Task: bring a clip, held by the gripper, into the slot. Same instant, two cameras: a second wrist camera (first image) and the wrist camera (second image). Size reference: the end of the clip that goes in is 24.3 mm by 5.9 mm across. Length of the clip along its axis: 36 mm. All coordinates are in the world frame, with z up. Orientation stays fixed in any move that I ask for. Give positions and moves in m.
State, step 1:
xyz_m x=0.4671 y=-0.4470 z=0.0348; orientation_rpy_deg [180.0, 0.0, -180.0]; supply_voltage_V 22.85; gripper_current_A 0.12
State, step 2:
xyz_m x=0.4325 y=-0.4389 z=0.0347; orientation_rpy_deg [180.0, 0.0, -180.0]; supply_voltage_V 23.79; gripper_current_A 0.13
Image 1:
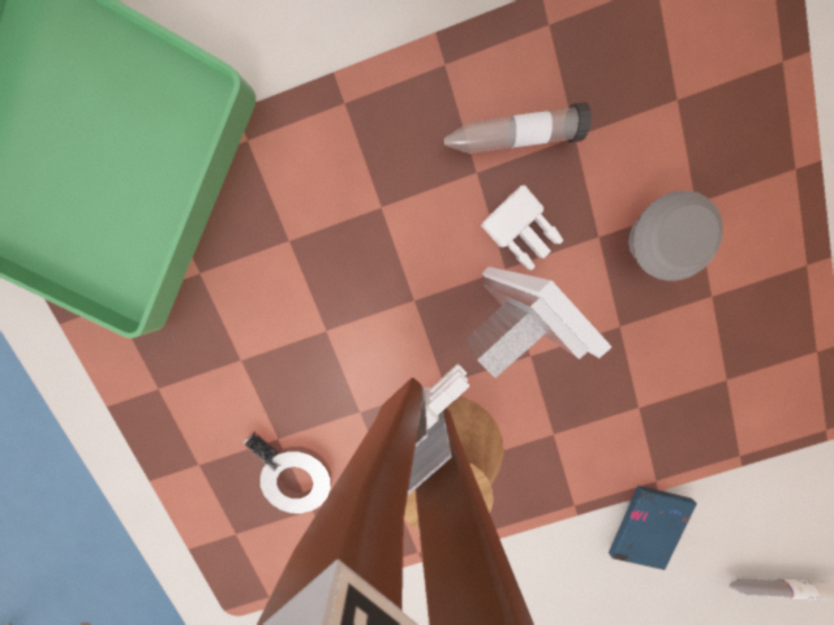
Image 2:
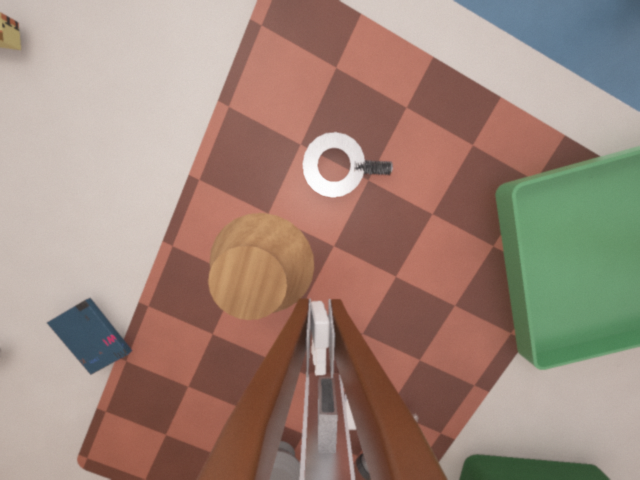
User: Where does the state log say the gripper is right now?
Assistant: x=0.4325 y=-0.4389 z=0.0347

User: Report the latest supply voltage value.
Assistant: 23.79 V
